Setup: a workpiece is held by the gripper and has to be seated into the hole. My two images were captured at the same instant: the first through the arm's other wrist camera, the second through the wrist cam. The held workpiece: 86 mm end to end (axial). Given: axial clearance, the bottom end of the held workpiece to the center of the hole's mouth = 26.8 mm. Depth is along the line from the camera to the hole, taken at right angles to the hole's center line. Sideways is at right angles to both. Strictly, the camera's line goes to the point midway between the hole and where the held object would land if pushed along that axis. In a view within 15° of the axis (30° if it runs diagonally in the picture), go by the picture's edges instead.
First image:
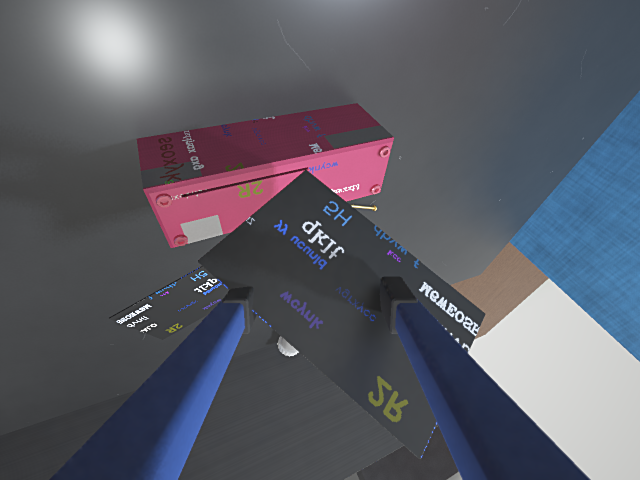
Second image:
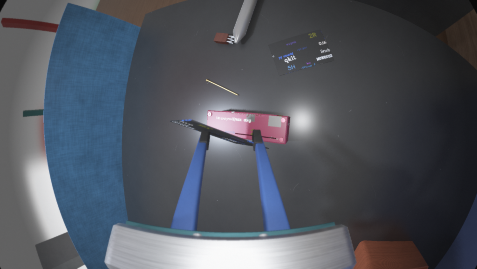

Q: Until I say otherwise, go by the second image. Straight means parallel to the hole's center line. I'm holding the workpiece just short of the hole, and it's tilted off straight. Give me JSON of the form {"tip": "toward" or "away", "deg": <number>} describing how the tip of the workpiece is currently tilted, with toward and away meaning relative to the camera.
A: {"tip": "toward", "deg": 20}
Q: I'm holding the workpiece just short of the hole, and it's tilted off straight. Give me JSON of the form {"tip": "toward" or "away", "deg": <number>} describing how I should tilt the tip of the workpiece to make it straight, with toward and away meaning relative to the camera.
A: {"tip": "away", "deg": 20}
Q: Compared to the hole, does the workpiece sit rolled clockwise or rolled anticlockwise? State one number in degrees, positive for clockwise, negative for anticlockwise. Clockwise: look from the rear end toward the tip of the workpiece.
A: 0
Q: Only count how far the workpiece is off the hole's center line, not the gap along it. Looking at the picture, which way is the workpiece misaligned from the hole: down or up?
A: Down
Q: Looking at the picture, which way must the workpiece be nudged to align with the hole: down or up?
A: Up
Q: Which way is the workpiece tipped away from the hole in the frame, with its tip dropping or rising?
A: dropping
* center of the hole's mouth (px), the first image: (248, 181)
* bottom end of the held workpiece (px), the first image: (258, 210)
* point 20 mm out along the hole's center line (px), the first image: (263, 212)
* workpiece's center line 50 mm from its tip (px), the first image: (369, 303)
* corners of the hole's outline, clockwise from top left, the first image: (183, 194), (306, 167), (305, 170), (184, 197)
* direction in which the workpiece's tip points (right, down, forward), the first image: [-0.76, -0.64, 0.11]
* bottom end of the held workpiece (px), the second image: (250, 145)
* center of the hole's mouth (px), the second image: (255, 135)
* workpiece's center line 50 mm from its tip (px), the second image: (213, 132)
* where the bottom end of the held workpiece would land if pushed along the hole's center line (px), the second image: (256, 142)
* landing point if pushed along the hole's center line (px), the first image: (238, 167)
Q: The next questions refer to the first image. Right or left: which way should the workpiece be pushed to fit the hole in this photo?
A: It should be pushed to the right.
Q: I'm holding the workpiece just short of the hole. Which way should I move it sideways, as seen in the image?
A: Right.
